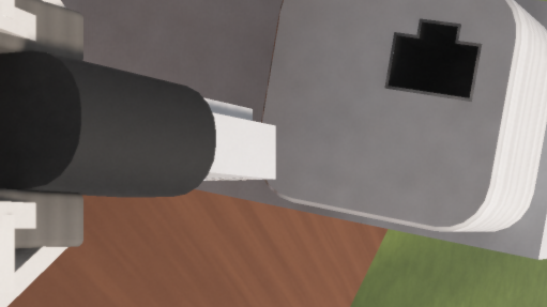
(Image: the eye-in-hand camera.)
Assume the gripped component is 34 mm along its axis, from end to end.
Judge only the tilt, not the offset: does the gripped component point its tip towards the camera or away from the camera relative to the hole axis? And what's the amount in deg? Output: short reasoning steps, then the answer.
Tip at (236, 153)
30 mm back along its center line: (38, 125)
If it were straight, that would be at (44, 126)
The difference has a component of 6.1 px away from the camera
At about 8.74 px/mm, that's 6.1 / 8.74 = 0.7 mm
Its back end leans asin(0.7 / 30) = 1° that way, so its tip points towards the camera
=> 1 degree towards
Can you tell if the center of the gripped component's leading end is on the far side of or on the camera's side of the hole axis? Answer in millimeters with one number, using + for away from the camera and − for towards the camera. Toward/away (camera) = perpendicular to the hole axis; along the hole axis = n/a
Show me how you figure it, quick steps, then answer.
Tip at (236, 153), hole at (432, 66)
Gap along the axis ≈ 11.9 mm
Pushed straight in, it lands at (287, 161)
Its miss has a component of 116.6 px away from the camera
Scale that way ≈ 6.68 px/mm
Offset = 116.6 / 6.68 = 17.5 mm
=> 17.5
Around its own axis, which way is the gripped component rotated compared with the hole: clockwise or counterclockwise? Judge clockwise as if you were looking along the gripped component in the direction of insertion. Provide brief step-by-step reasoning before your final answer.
Across its tip, its midline runs from (236, 188) to (236, 118)
Matched to the hole, that would run from (231, 188) to (242, 119)
So it's rolled about 11° counterclockwise
=> Counterclockwise
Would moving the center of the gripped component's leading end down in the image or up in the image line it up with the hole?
Up
